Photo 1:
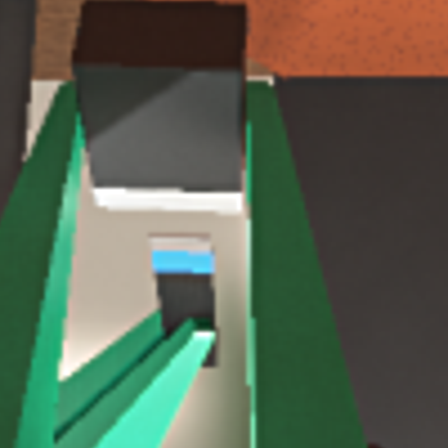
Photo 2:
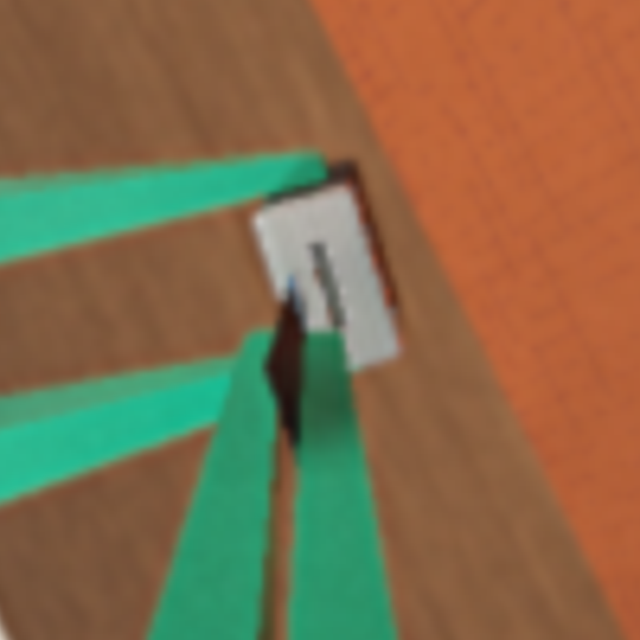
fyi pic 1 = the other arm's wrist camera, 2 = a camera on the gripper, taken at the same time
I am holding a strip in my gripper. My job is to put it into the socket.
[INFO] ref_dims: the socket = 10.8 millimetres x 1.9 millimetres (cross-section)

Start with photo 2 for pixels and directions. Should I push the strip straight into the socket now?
Not yet. Move the strip 0.002 m right. Then guide it straight in.
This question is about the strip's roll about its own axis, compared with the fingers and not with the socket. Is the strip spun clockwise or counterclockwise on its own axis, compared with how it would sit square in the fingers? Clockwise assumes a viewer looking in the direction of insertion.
Counterclockwise
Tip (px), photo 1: (180, 236)
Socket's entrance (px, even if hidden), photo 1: (172, 176)
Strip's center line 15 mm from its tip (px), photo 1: (185, 286)
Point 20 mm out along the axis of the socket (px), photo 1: (178, 249)
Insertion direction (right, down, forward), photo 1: [-0.01, -0.64, -0.77]
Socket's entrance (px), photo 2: (329, 287)
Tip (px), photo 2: (306, 309)
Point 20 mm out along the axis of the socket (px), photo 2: (324, 325)
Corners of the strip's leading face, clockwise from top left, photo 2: (291, 270), (295, 269), (321, 348), (317, 350)
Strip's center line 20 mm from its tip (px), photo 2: (297, 352)
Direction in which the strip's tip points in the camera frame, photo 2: [-0.01, -0.22, 0.97]
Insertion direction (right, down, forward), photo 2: [-0.01, -0.23, 0.97]
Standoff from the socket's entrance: 0.013 m
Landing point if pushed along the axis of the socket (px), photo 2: (311, 285)
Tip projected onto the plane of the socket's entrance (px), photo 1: (176, 187)
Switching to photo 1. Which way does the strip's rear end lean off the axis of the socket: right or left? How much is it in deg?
1 degree right
